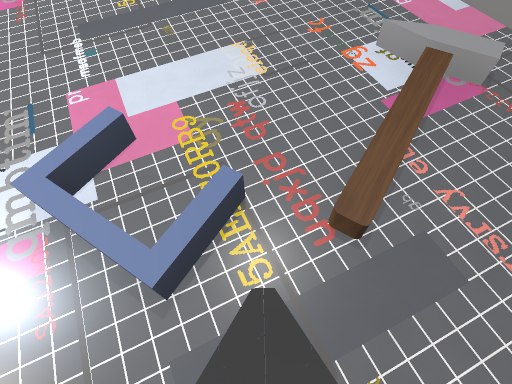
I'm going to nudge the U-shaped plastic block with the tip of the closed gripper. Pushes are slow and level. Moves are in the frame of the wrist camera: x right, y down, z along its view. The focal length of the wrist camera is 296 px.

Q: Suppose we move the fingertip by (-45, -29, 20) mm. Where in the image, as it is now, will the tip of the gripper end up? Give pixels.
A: (184, 236)

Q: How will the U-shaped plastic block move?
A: It slides along with almost no turn.

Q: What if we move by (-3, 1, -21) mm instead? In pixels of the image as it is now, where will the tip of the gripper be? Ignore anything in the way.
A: (256, 317)

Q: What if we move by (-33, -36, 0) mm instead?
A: (198, 229)

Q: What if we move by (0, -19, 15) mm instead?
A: (262, 255)

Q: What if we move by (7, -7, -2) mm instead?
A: (277, 285)

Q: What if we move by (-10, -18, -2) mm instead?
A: (244, 264)
